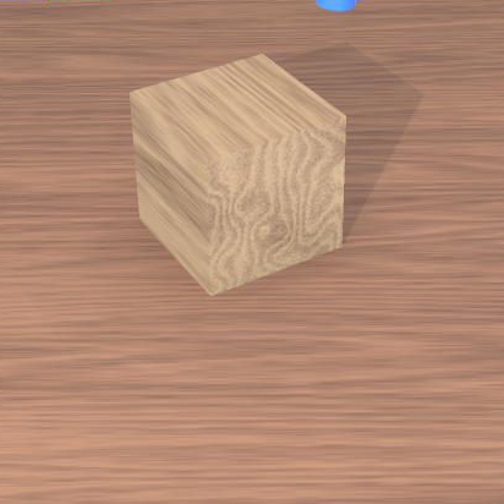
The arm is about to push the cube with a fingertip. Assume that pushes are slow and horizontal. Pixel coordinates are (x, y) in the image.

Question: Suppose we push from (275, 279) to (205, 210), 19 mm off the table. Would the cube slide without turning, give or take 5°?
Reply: No
